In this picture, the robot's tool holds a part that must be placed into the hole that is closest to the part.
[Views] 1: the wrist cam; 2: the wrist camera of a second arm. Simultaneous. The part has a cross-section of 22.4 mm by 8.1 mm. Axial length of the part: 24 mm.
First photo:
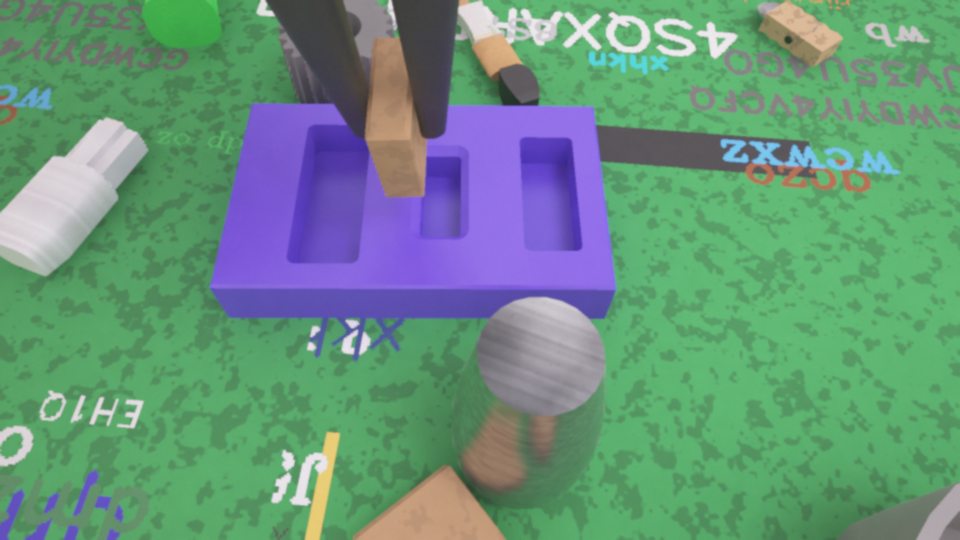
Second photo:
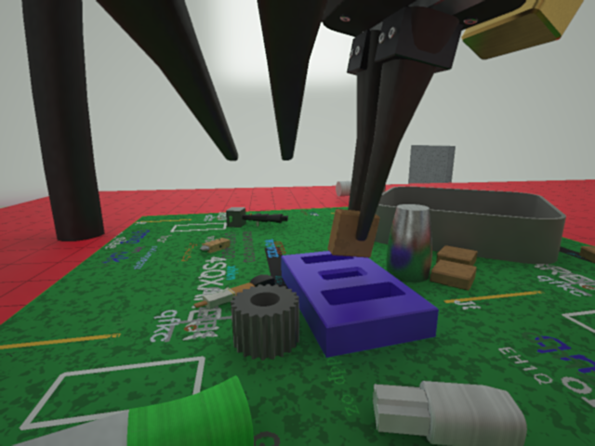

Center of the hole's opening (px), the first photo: (440, 190)
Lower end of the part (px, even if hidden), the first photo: (408, 152)
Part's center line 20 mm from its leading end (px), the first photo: (393, 96)
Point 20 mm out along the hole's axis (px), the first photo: (437, 130)
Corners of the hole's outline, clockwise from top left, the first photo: (422, 151), (461, 151), (460, 232), (418, 232)
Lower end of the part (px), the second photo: (348, 254)
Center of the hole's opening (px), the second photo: (342, 273)
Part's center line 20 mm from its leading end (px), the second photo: (356, 219)
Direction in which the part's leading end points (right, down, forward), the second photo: [-0.16, 0.95, 0.26]
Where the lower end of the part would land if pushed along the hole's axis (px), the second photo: (347, 277)
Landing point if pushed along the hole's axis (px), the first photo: (412, 191)

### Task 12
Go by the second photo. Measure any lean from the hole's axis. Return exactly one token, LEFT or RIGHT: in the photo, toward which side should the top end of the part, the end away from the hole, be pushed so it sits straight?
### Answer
LEFT

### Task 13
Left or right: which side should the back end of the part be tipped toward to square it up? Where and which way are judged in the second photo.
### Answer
Left

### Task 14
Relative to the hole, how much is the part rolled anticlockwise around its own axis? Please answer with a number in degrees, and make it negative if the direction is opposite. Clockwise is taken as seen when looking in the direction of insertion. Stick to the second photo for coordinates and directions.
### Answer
-1

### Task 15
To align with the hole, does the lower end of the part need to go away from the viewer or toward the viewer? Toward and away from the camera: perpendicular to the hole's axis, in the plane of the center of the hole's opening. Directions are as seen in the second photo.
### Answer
Away

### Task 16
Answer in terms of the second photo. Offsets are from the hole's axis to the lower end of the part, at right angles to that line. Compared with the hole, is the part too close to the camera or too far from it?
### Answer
Too close

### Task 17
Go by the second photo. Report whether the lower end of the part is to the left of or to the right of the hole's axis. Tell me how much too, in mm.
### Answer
Right, 2.9 mm

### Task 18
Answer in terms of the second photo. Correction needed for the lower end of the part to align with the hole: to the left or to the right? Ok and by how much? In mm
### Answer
Left, 2.9 mm

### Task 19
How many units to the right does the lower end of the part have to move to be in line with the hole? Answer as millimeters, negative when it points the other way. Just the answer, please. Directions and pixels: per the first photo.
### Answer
6.6

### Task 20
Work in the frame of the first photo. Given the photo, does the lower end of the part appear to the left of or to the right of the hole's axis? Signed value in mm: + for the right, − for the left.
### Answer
-6.6

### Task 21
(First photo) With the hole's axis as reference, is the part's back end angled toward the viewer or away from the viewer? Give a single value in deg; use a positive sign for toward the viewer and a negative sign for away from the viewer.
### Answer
9
